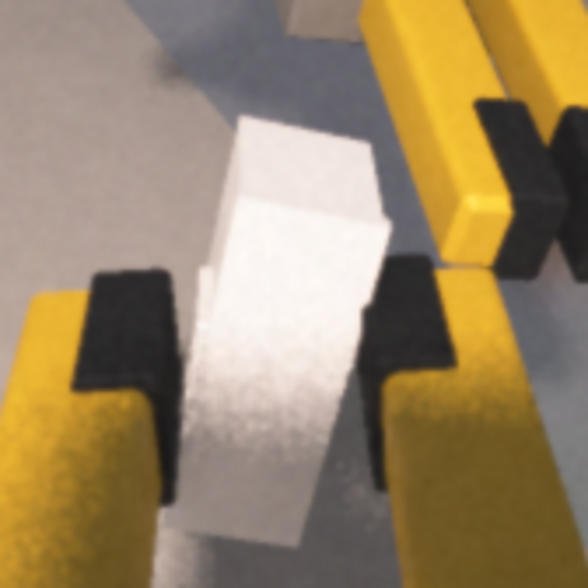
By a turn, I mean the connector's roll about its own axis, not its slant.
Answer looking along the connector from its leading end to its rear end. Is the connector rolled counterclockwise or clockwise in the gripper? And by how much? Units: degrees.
16° counterclockwise

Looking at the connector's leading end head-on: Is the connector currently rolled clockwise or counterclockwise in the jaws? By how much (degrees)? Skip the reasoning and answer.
16° counterclockwise

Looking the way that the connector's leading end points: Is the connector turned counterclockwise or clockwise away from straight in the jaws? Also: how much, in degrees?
16° clockwise

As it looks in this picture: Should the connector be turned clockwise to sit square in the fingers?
no
